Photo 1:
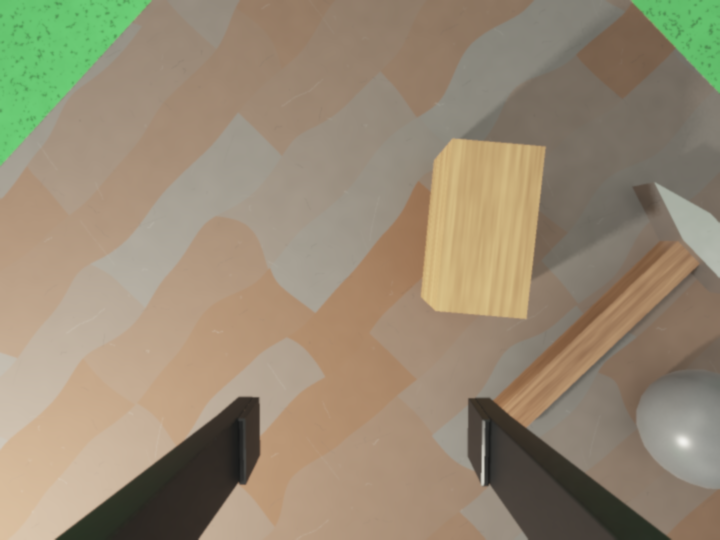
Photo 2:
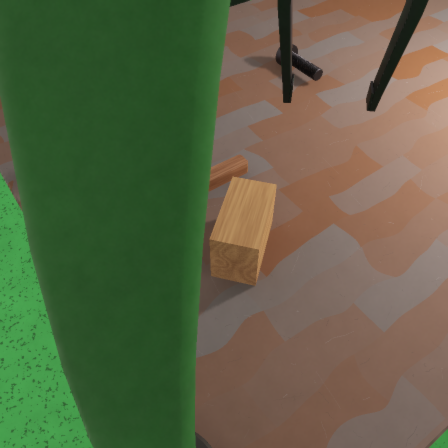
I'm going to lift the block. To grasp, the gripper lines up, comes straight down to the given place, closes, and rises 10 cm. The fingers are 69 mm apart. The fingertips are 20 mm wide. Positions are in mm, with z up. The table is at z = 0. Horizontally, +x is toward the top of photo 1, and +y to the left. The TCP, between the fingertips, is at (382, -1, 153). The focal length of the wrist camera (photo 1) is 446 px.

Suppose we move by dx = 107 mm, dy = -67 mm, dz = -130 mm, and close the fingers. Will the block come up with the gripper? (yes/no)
yes

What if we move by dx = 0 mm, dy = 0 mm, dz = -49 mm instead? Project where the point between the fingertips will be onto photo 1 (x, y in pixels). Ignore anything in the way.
(363, 381)

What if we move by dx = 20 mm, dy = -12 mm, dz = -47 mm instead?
(392, 336)
